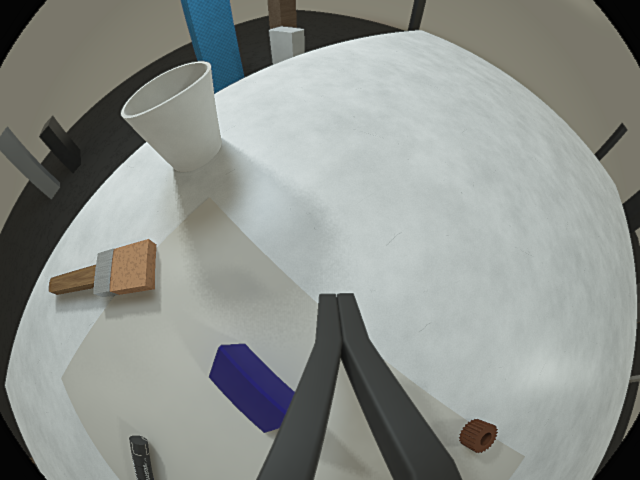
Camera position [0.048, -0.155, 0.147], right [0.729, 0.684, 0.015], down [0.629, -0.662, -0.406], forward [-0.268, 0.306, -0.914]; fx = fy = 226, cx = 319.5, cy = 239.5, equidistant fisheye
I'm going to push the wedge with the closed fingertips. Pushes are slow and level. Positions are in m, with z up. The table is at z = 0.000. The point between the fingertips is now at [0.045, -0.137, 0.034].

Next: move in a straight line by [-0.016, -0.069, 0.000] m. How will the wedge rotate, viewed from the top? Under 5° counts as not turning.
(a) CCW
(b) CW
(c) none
a
